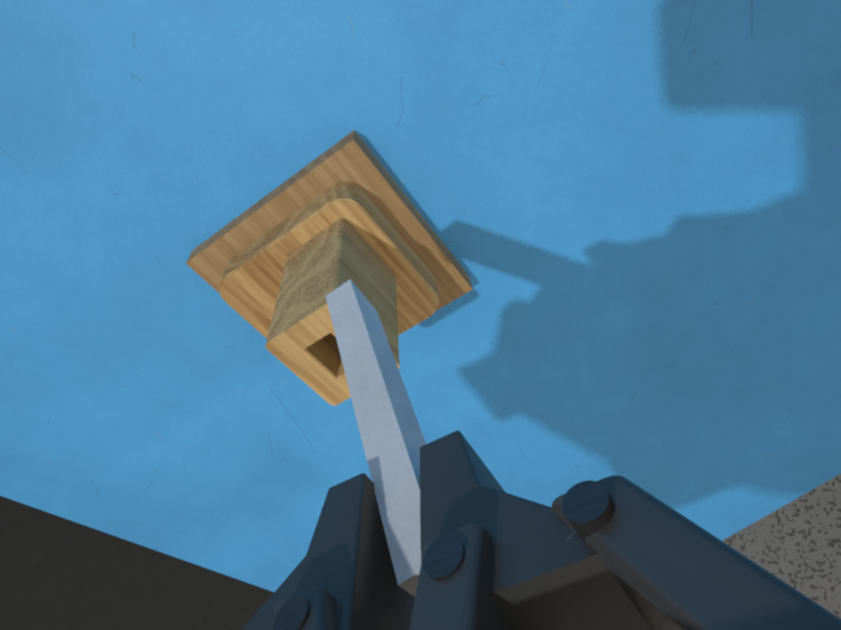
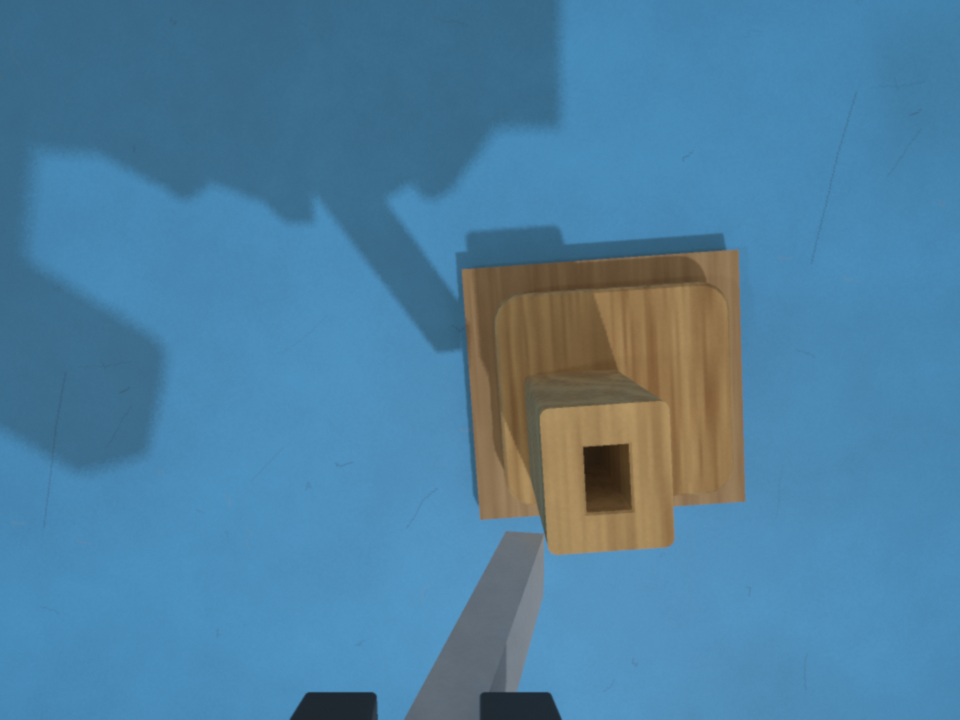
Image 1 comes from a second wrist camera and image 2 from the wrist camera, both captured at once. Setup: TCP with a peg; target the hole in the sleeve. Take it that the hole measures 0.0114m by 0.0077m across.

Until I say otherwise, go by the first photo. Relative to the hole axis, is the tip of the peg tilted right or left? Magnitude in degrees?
11 deg left

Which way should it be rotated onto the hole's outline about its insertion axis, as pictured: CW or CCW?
CCW

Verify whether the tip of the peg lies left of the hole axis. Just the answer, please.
no

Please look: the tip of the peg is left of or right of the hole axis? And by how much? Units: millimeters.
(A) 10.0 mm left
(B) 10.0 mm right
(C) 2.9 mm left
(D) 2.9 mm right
D

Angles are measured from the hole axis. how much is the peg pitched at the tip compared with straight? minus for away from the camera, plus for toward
-4°

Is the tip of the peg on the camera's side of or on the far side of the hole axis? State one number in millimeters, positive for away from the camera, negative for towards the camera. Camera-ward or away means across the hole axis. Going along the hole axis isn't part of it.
-18.8

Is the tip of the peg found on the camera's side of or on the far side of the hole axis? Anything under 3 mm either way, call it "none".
camera's side
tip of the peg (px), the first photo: (351, 303)
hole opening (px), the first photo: (333, 356)
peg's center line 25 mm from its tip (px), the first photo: (374, 375)
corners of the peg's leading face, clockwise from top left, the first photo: (325, 296), (350, 279), (376, 310), (352, 326)
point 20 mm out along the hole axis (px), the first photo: (327, 418)
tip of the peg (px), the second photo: (524, 562)
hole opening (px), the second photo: (607, 479)
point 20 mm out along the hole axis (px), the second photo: (634, 520)
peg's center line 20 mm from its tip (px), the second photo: (505, 612)
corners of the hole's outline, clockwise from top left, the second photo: (583, 447), (629, 444), (632, 510), (586, 513)
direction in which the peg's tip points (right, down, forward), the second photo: [0.20, -0.05, 0.98]
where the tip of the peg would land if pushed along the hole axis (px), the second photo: (523, 552)
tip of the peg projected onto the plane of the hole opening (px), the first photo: (352, 292)

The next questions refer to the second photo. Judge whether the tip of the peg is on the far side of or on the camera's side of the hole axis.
far side

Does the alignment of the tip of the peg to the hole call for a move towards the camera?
yes
